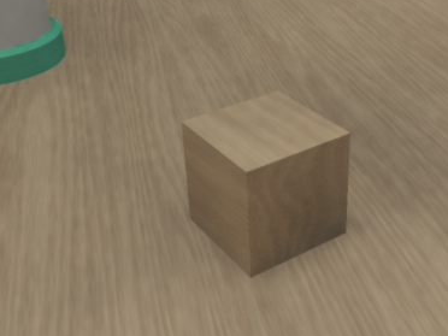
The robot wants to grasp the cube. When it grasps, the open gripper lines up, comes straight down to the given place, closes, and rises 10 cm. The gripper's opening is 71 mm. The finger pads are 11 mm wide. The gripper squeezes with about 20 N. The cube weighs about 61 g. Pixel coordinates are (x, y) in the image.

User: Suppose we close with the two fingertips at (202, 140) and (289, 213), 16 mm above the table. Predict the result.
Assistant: A finger hits the cube on the way in.
